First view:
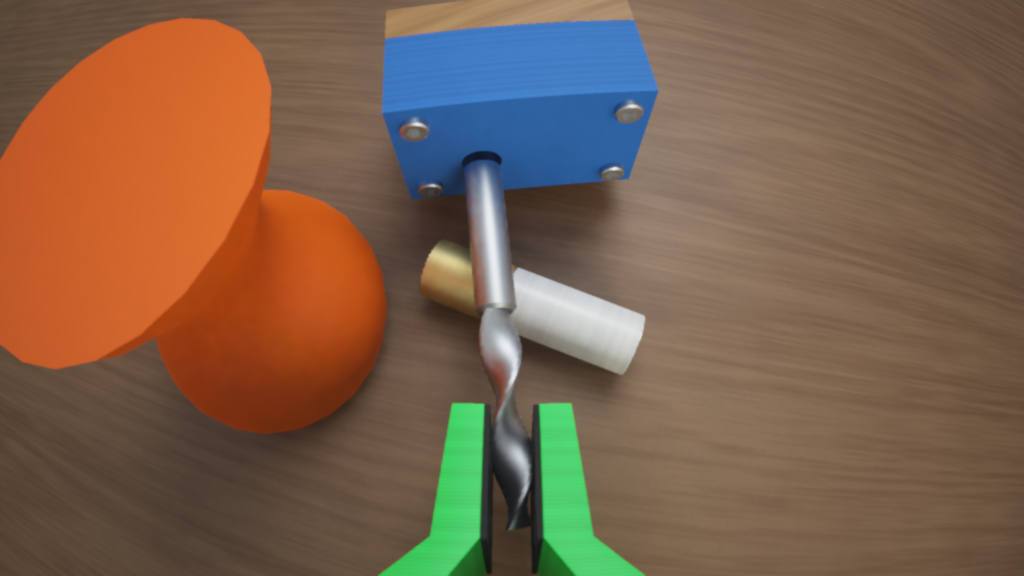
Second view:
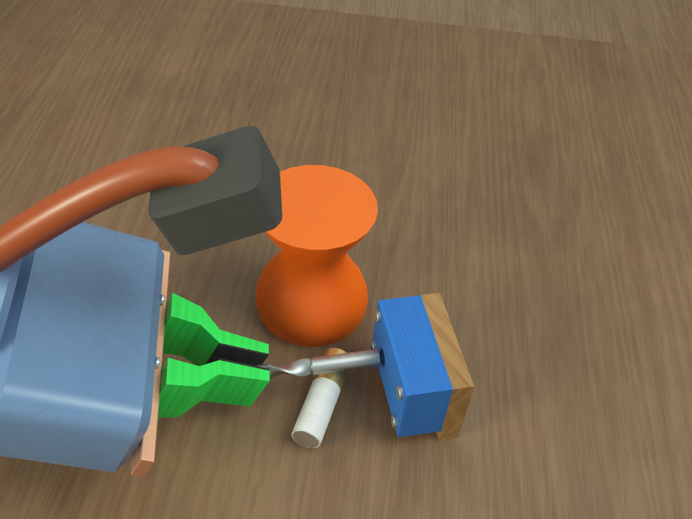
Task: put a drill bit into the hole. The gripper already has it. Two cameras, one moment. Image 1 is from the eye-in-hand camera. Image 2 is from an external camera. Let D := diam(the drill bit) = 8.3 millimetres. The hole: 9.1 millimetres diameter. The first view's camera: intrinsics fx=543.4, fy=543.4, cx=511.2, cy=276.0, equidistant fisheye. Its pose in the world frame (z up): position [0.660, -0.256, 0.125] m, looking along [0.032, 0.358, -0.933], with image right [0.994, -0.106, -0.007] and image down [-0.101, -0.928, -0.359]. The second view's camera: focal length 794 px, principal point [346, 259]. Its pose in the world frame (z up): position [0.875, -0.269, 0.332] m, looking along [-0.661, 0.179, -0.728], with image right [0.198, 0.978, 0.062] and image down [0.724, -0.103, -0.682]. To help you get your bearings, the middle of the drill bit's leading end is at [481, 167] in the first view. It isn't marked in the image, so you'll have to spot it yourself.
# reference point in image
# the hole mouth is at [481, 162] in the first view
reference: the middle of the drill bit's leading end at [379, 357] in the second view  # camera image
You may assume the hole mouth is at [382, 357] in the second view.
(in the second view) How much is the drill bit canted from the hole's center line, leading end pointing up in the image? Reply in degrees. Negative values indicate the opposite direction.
0.0
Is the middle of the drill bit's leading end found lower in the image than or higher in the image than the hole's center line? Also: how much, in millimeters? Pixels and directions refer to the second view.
0 mm
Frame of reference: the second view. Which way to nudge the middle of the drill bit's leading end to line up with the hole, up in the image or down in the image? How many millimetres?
0 mm
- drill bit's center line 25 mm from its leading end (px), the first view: [492, 270]
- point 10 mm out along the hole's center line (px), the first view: [485, 200]
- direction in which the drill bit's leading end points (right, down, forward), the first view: [-0.11, -0.93, 0.36]
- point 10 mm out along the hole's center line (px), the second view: [362, 360]
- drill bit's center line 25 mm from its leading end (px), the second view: [328, 364]
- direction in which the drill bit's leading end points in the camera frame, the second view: [0.98, -0.10, 0.18]
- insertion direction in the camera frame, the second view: [0.98, -0.10, 0.18]
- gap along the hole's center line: 1 mm
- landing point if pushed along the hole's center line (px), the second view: [382, 357]
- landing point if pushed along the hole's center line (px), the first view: [481, 161]
